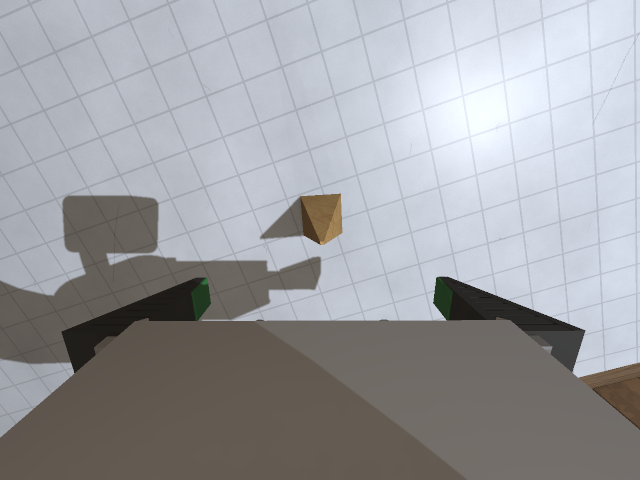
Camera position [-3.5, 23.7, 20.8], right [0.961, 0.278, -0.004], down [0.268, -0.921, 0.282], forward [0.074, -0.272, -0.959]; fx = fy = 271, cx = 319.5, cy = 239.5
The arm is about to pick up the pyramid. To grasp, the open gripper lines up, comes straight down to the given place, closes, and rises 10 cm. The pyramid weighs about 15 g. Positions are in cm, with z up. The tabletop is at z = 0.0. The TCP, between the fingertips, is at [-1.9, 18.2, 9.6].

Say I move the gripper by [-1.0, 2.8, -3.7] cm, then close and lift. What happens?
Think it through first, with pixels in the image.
Open fingertips: [226, 211] and [411, 210]
Their height above the table: 5.8 cm
Way in: clear.
Between the pads: nothing. They close 0.3 cm to the side of it.
Answer: The fingers miss it, and close on air.
